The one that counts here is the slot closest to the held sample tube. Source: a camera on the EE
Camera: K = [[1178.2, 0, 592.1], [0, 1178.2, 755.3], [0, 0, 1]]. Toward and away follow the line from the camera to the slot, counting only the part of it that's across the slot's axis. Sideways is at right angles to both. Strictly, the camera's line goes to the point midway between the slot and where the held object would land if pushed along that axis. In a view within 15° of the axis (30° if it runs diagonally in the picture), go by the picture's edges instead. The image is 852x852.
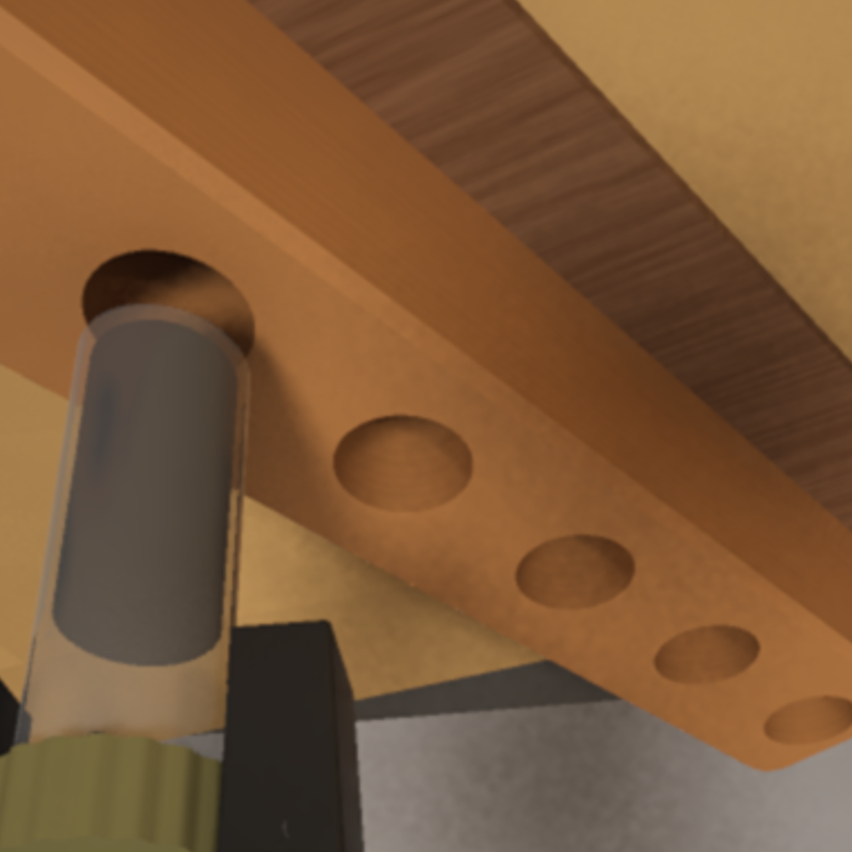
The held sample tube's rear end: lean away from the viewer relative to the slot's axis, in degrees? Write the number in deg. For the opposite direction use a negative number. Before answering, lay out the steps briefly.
If it were straight, the held sample tube would be seen about 44° from end-on
It's seen about 44° from end-on
Its rear end leans 44 - 44 = 0°
So: 0

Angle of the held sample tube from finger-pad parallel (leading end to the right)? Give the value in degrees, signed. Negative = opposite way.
0

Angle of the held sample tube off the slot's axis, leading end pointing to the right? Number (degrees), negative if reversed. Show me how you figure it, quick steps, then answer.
Leading end at (166, 364)
50 mm back along its center line: (125, 748)
If it were straight, that would be at (126, 747)
The difference has a component of 0.6 px to the left
At about 11.53 px/mm, that's 0.6 / 11.53 = 0.1 mm
Its rear end leans asin(0.1 / 50) = 0° that way
So: 0

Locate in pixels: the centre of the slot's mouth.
(170, 320)

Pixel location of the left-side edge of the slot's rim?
(81, 300)

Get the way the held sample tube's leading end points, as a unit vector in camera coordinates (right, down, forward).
[-0.10, -0.87, 0.48]

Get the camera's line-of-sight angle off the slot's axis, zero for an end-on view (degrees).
42

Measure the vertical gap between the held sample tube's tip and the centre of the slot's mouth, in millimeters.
7.1

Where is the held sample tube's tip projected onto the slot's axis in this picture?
(165, 363)
